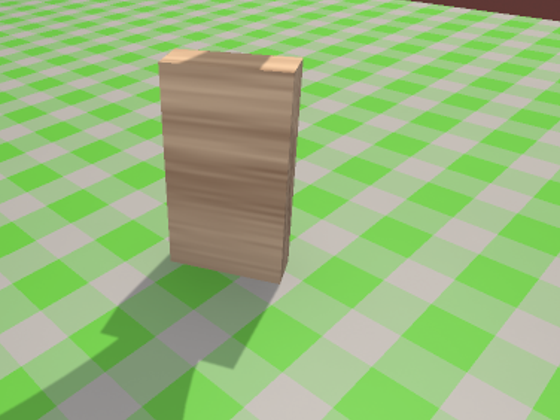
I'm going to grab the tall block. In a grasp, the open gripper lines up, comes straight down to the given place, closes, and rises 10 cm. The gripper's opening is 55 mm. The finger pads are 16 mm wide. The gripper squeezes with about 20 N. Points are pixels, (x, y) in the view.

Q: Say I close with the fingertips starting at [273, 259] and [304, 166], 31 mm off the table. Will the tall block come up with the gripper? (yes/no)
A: yes
